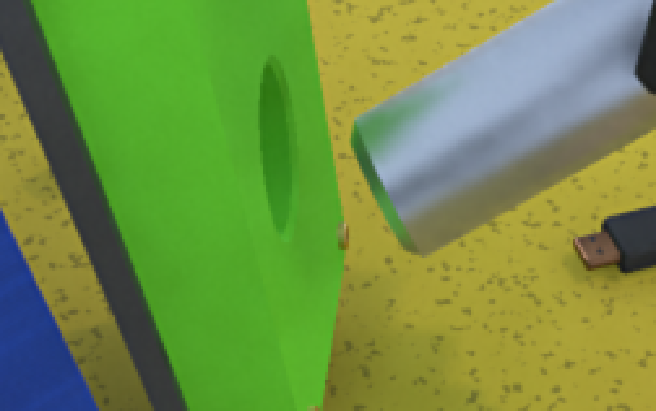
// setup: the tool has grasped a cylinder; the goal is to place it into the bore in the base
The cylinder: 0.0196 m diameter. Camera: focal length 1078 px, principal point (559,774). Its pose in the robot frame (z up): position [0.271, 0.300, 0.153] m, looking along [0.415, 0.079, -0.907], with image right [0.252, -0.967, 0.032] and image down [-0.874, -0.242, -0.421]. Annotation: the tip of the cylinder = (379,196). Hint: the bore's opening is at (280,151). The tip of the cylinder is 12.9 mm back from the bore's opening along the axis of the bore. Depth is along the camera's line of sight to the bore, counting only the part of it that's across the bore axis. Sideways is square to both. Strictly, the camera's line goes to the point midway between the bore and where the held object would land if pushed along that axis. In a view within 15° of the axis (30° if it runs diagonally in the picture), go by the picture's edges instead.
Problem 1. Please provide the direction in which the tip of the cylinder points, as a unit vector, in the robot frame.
[-0.52, 0.78, -0.35]

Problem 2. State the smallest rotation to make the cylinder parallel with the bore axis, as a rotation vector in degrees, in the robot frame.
[20, 5, -20]

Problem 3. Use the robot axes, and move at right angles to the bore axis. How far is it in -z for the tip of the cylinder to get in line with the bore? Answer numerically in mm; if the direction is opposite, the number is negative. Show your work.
Move down in the image ≈ -5.0 mm, along [-0.58, -0.13, -0.80]
Move away from the camera ≈ -3.3 mm, along [0.78, 0.18, -0.59]
z: -5.0 × -0.8 + -3.3 × -0.59 = 5.9 mm
Final answer: -5.9

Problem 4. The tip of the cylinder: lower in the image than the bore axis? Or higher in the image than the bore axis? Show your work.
Tip at (379,196), bore at (280,151)
Gap along the axis ≈ 12.9 mm
Pushed straight in, it lands at (288,192)
Its miss has a component of 40.4 px down in the image
Scale that way ≈ 8.14 px/mm
Offset = 40.4 / 8.14 = 5.0 mm
Final answer: lower

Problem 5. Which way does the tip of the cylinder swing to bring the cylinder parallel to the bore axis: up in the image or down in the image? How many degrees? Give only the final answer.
up, 28 degrees

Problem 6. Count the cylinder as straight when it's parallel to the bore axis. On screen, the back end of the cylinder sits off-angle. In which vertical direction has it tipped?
Up

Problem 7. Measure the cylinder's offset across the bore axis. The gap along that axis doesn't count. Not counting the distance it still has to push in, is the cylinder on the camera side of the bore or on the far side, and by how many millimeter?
On the far side, 3.3 mm.

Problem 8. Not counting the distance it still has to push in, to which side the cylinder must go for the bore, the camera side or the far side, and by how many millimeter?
To the camera side, 3.3 mm.
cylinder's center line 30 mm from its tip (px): (566,89)
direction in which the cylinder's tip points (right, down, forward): [-0.90, 0.41, 0.16]
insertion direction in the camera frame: [-1.00, -0.04, -0.02]
